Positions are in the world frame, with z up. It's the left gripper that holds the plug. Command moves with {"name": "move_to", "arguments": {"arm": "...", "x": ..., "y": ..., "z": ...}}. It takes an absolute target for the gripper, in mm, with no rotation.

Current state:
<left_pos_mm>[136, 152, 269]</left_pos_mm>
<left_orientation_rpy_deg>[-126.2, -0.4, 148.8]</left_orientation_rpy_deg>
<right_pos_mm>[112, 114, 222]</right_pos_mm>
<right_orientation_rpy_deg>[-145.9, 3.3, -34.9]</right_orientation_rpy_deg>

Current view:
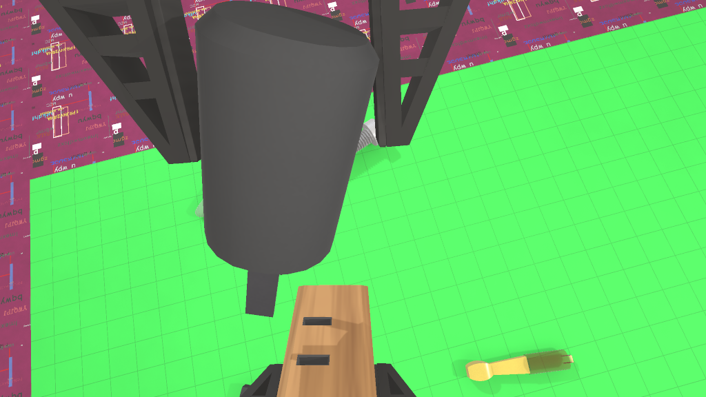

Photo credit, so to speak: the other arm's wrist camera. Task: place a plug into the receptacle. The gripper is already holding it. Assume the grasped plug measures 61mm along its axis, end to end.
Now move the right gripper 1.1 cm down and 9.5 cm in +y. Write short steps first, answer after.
Now at [112, 114, 222]
Move by [0, 95, -11]
x: 112 + 0 = 112
y: 114 + 95 = 209
z: 222 - 11 = 211
=> {"name": "move_to", "arguments": {"arm": "right", "x": 112, "y": 209, "z": 211}}
